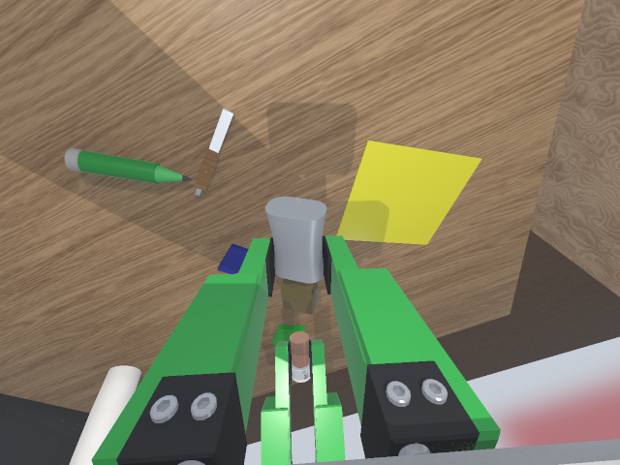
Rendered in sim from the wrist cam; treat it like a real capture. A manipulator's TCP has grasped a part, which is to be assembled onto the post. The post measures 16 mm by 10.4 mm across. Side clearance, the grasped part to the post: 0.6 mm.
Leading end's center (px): (300, 302)
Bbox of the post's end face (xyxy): [289, 331, 308, 343]
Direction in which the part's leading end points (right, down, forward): [0.01, 0.79, 0.62]
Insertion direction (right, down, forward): [0.00, 0.79, 0.62]
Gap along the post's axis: 48 mm
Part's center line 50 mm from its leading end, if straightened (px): (298, 249)
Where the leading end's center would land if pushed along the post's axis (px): (302, 337)
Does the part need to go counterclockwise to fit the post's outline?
Yes
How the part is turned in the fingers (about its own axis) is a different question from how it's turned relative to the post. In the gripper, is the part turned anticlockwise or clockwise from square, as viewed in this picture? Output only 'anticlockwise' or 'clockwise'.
clockwise
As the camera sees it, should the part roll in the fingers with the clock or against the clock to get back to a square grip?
against the clock
